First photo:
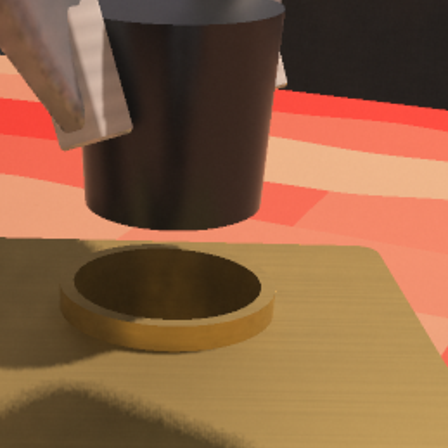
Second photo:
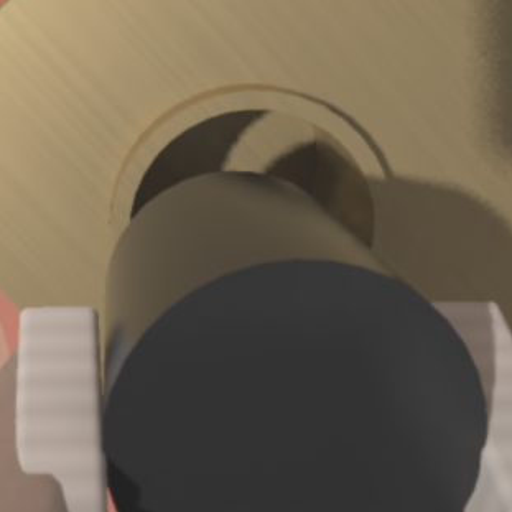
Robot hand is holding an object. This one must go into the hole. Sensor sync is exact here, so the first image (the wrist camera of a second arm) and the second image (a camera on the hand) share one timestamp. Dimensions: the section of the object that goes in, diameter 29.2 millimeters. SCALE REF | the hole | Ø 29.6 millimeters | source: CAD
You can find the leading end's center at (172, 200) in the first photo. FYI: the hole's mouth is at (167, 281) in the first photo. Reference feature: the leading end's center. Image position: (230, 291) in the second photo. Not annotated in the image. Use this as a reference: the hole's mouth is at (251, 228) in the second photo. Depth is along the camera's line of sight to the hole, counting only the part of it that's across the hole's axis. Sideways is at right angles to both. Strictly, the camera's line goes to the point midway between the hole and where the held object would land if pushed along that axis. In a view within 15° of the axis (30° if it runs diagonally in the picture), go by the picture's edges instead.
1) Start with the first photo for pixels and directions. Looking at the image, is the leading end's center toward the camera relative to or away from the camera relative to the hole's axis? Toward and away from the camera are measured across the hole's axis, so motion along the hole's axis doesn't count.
away
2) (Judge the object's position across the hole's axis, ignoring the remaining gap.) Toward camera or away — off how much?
5.2 mm away from the camera.
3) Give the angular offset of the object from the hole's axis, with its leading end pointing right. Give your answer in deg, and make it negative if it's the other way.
1
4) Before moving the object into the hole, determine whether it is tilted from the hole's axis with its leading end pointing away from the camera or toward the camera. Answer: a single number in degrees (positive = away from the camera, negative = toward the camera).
1
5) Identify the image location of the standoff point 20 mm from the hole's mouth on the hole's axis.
(173, 157)
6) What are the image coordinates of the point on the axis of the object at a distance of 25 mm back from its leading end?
(177, 38)
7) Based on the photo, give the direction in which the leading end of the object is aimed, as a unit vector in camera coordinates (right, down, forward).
[-0.01, 0.89, 0.45]
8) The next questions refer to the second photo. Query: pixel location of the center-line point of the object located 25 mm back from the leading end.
(281, 411)
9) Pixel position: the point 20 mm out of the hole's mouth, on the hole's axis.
(285, 295)
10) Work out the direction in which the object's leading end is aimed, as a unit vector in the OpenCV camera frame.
[-0.02, -0.20, 0.98]
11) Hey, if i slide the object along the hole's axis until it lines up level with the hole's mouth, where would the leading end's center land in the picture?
(216, 253)
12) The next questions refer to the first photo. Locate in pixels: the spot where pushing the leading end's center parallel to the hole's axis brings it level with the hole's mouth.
(169, 269)
